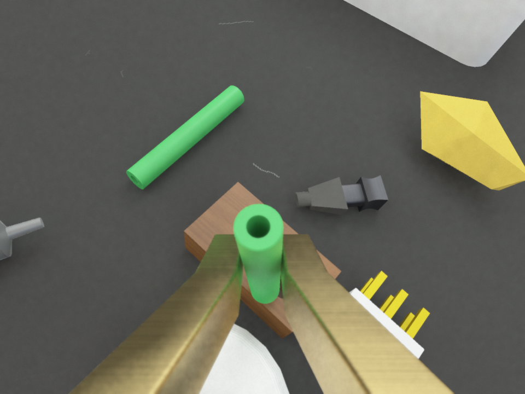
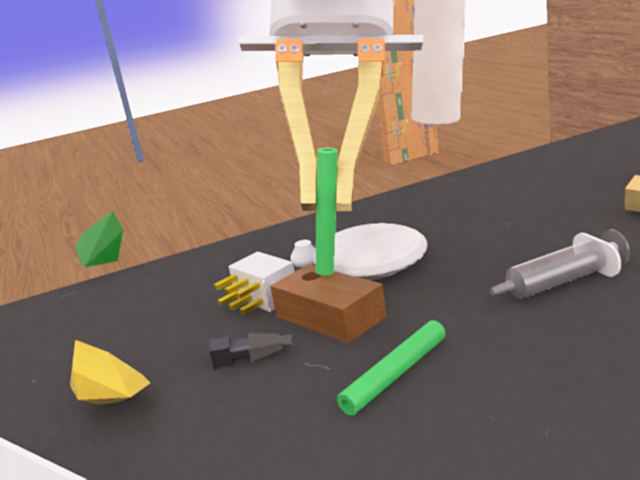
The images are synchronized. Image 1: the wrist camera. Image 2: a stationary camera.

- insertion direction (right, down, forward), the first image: [-0.14, 0.43, 0.89]
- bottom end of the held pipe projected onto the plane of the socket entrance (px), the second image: (325, 272)

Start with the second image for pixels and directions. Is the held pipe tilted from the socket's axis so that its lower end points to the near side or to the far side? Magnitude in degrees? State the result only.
near side, 1°

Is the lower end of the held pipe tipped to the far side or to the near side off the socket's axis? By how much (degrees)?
near side, 1°
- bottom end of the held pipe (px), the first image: (265, 289)
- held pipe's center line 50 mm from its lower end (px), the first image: (261, 258)
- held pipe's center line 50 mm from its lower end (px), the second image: (326, 196)
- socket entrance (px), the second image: (311, 276)

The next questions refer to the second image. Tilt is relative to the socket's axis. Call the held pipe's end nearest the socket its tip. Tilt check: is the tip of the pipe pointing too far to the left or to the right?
left
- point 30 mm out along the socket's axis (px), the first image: (300, 264)
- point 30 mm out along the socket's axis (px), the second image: (303, 233)
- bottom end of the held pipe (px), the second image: (324, 271)

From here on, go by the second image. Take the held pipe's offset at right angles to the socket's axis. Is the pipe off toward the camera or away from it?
away

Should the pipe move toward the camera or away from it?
toward
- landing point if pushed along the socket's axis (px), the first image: (264, 289)
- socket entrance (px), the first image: (284, 284)

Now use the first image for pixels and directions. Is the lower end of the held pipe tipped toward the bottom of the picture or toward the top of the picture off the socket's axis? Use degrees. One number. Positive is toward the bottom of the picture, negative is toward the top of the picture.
-3

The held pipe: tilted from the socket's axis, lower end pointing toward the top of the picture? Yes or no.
yes
